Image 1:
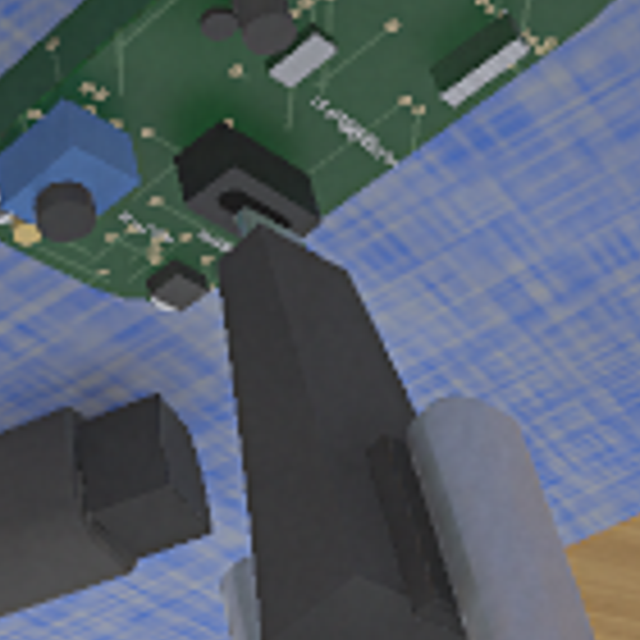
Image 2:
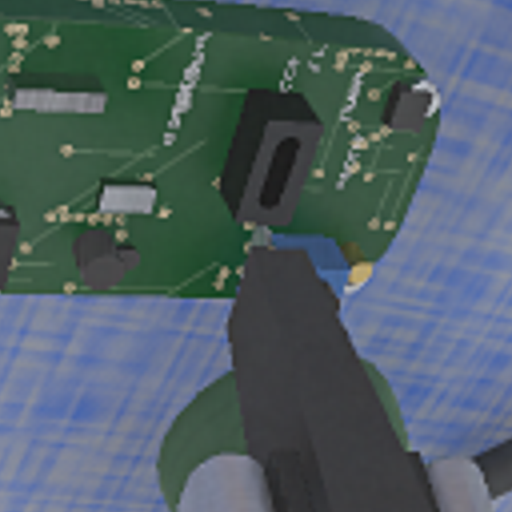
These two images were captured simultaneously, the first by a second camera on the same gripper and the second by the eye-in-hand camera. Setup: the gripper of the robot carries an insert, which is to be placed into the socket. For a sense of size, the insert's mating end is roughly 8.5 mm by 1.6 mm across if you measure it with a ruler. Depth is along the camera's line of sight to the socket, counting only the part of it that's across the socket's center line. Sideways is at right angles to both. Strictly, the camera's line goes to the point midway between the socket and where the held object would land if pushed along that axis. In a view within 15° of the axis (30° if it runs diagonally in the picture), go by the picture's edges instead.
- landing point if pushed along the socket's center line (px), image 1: [253, 168]
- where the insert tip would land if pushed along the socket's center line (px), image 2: [230, 210]
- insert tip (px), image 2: [253, 253]
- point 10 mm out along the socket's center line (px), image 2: [312, 230]
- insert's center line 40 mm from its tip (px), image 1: [376, 576]
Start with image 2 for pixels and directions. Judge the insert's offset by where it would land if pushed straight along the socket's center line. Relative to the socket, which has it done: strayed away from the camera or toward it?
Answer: away
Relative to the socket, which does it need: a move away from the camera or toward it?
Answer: toward
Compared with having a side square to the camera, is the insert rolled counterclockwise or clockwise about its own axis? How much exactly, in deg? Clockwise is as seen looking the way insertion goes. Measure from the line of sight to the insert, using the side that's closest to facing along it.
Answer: clockwise, 27°
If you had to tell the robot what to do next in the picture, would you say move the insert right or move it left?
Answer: I'd say move it right.
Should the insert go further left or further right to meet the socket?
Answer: right
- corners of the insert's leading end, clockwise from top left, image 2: [255, 225], [268, 226], [251, 280], [238, 280]
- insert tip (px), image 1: [270, 228]
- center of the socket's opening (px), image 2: [279, 174]
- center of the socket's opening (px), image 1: [255, 214]
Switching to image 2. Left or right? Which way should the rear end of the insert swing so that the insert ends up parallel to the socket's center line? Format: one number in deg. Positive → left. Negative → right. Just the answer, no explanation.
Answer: -7
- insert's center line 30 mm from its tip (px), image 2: [321, 473]
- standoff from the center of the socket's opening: 8 mm
